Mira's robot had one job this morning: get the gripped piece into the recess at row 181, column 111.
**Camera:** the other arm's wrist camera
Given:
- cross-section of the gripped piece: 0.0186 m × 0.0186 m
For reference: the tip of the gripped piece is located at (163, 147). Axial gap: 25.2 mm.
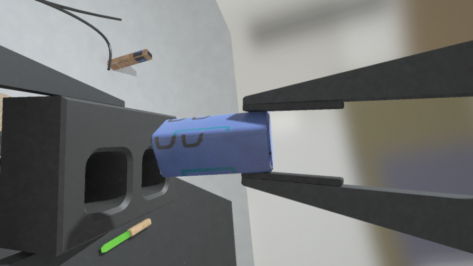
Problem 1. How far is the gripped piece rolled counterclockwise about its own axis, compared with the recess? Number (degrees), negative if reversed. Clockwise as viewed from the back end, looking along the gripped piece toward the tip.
27
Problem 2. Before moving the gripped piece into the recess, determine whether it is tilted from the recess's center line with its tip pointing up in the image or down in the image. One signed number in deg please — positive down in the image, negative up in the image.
6
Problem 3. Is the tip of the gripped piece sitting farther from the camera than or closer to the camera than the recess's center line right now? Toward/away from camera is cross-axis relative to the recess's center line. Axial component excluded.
closer
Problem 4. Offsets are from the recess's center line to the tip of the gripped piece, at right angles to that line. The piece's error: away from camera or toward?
Toward the camera.
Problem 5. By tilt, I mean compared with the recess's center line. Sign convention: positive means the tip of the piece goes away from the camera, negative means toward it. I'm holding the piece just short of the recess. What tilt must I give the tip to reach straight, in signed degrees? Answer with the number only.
4
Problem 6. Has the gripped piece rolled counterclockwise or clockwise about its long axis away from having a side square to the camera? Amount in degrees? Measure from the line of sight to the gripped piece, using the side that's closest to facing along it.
27 degrees counterclockwise
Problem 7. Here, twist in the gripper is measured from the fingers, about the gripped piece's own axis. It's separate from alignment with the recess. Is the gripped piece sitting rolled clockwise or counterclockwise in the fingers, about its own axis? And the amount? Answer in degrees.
27 degrees counterclockwise
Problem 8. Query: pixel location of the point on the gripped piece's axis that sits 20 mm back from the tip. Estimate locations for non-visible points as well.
(211, 144)
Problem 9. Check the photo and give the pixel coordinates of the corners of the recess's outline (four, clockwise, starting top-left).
(89, 152), (131, 150), (129, 203), (87, 219)
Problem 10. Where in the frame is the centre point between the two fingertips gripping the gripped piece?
(244, 140)
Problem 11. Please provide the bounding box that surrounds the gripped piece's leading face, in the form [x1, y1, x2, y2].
[149, 120, 175, 177]
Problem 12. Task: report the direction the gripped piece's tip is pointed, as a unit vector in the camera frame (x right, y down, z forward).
[-0.98, 0.08, 0.17]
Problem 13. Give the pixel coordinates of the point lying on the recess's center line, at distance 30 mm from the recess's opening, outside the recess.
(175, 185)
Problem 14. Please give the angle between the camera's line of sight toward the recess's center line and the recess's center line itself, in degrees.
51
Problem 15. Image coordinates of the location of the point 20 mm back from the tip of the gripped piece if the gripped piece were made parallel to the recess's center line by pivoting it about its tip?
(210, 149)
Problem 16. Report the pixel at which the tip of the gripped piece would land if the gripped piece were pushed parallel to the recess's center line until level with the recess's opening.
(110, 146)
